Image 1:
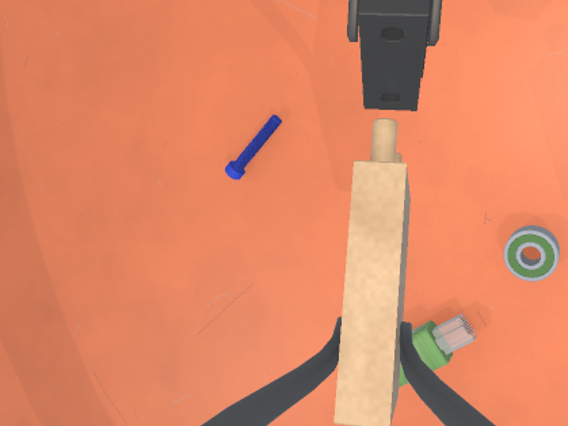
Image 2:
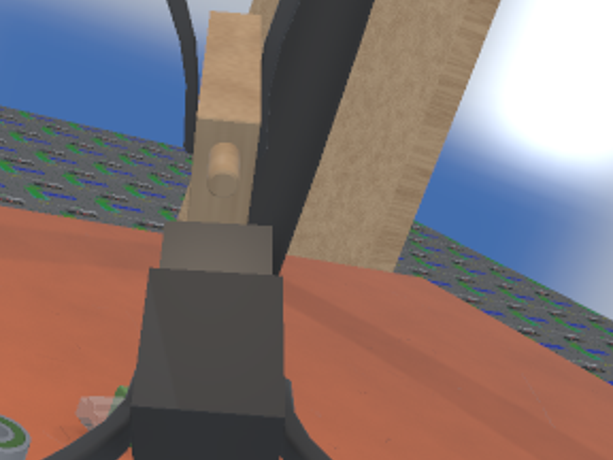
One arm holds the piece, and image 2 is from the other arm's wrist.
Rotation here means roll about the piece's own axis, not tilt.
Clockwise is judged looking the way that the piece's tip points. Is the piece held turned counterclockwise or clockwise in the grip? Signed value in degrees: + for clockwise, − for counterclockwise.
-3
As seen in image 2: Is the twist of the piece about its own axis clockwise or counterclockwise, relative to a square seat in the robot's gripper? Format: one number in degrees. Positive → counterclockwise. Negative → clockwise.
-3
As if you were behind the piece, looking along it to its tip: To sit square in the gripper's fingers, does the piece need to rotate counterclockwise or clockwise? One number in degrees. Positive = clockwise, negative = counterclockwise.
3
